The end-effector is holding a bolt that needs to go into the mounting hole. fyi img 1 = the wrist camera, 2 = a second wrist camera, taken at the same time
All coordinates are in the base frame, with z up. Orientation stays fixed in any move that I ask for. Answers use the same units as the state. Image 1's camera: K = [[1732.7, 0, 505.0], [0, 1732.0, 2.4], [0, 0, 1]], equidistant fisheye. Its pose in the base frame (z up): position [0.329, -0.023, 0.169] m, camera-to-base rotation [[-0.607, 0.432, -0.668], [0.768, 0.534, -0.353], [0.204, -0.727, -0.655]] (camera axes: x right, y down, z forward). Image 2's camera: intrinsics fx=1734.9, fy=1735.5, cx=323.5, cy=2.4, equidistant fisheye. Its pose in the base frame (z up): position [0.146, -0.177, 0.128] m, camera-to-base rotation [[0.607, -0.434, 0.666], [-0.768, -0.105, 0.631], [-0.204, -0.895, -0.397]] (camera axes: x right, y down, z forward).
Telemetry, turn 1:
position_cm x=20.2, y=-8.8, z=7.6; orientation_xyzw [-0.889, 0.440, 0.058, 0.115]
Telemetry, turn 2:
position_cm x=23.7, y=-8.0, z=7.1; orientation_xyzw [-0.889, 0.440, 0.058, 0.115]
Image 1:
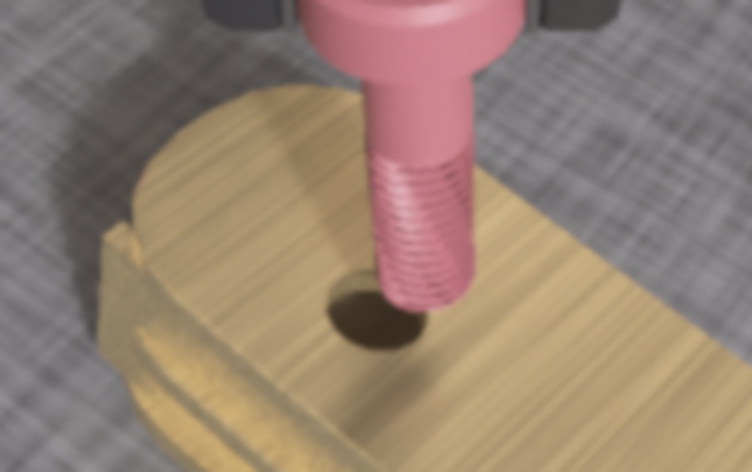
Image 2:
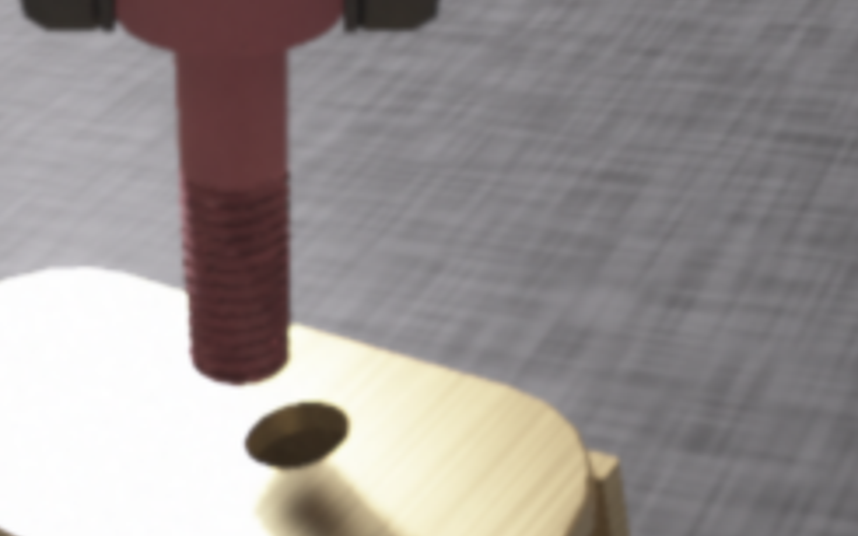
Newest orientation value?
[-0.889, 0.440, 0.058, 0.115]
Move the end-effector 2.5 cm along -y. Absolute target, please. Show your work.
Now at x=23.7, y=-8.0, z=7.1
Move by x=0.0, y=-2.5, z=0.0
x: 23.7 + 0.0 = 23.7
y: -8.0 - 2.5 = -10.5
z: 7.1 + 0.0 = 7.1
Final answer: x=23.7, y=-10.5, z=7.1
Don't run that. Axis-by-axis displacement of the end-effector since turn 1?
x=3.5, y=0.8, z=-0.5
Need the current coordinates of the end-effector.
x=23.7, y=-8.0, z=7.1
